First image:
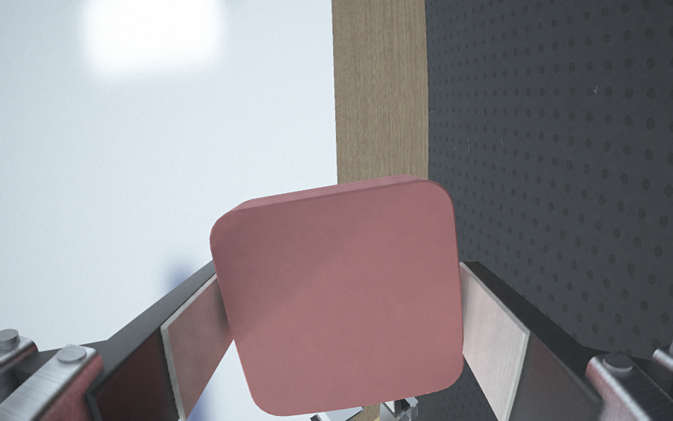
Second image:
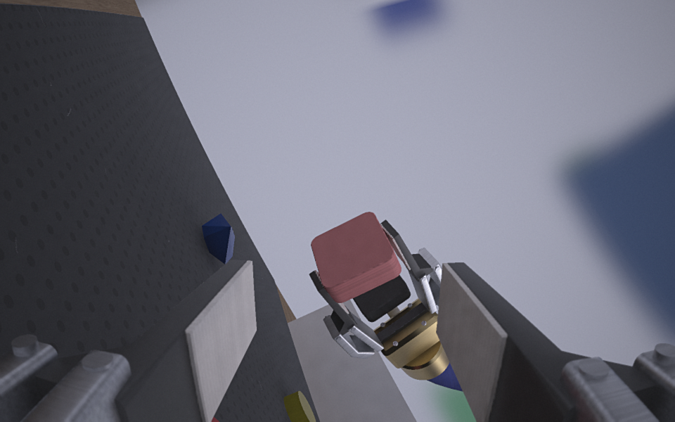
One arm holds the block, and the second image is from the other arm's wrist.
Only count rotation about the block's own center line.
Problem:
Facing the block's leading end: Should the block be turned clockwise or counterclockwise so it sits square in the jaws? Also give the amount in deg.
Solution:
10° counterclockwise
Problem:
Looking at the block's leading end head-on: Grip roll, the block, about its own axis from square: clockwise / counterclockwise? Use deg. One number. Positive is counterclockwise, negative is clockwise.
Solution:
-10
